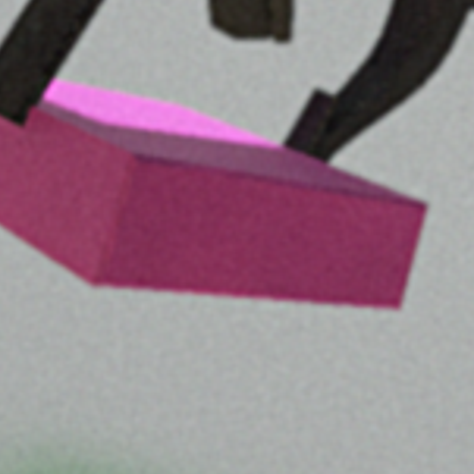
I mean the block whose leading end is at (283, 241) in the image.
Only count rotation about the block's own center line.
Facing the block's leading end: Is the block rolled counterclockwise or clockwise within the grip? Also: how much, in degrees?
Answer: counterclockwise, 16°

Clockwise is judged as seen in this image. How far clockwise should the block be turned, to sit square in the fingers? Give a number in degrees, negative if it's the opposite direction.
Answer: +16
